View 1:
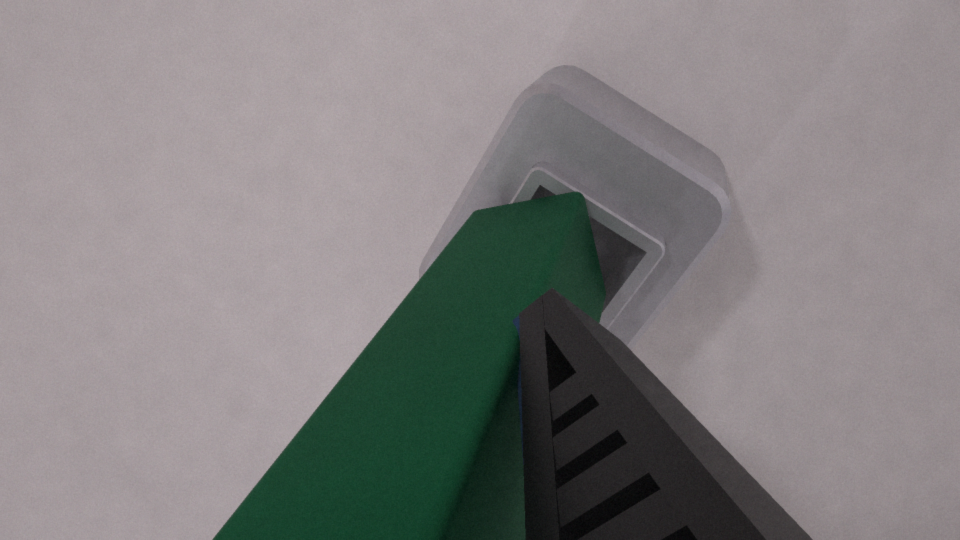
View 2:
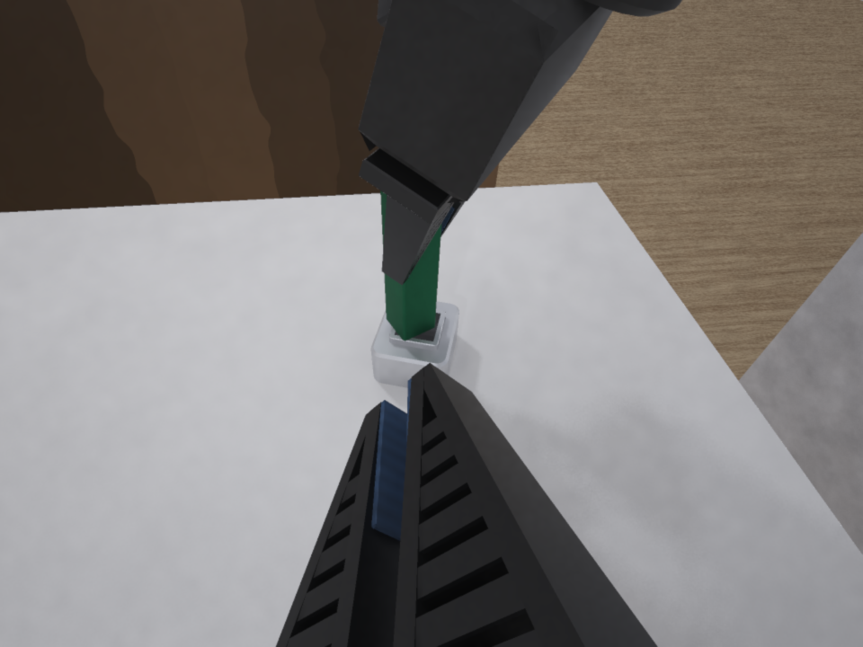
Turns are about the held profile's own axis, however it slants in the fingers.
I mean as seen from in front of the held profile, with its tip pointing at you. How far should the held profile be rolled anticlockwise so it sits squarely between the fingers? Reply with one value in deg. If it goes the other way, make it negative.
-30

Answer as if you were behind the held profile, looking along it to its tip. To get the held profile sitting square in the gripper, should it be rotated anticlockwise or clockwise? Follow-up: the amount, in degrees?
anticlockwise, 30°

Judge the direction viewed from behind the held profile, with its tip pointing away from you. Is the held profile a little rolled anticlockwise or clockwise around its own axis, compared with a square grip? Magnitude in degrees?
clockwise, 30°
